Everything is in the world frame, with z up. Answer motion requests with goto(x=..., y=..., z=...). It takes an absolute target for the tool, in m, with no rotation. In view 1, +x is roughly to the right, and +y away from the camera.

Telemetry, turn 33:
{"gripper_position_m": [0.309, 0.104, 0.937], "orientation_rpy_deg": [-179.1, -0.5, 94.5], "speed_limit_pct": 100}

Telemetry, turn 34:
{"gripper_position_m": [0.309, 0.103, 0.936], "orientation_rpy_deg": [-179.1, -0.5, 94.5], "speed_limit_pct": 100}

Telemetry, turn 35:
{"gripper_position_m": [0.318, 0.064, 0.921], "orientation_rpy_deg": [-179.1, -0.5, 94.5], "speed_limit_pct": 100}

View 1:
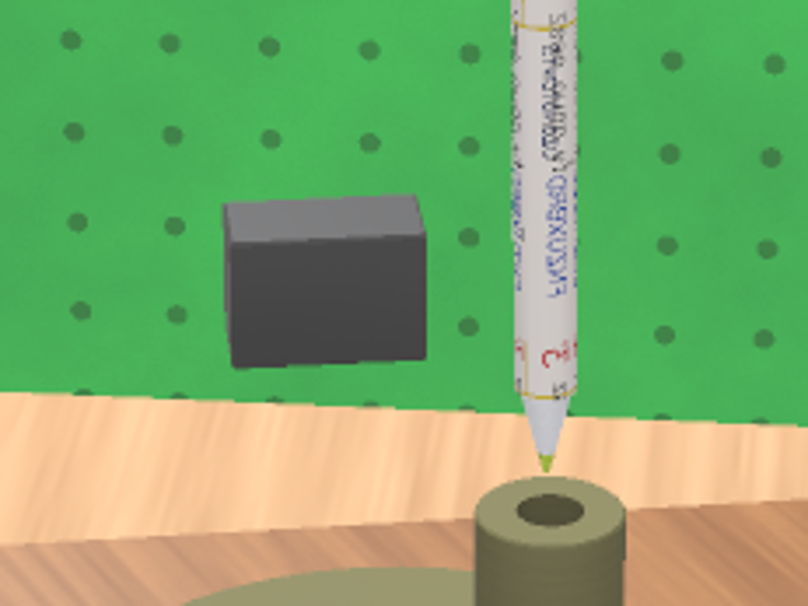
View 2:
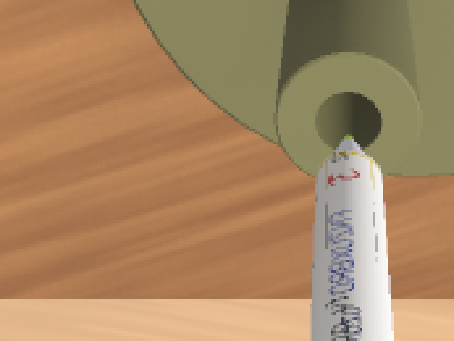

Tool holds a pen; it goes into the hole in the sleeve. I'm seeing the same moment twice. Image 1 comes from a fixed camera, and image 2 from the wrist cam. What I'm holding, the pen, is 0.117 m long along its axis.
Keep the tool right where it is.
goto(x=0.318, y=0.064, z=0.921)
